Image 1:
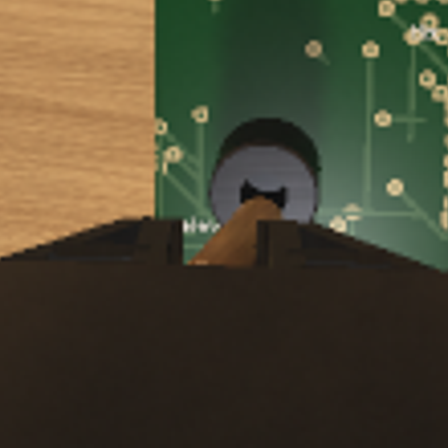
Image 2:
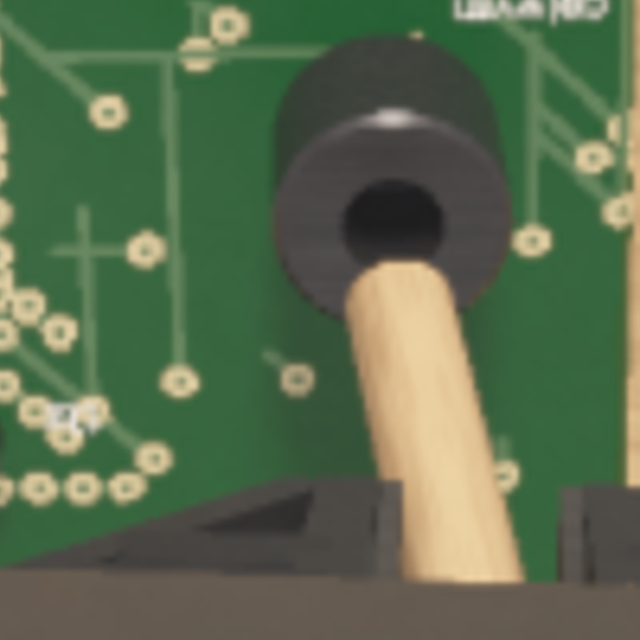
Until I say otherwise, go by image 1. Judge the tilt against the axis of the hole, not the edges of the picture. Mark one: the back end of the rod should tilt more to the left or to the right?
right
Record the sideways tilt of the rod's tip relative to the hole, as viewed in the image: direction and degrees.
Right, 6.4°
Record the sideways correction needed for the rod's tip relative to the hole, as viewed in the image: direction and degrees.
Left, 6.4°
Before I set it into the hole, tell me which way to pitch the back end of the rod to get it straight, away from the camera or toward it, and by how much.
Away from the camera by 6.7°
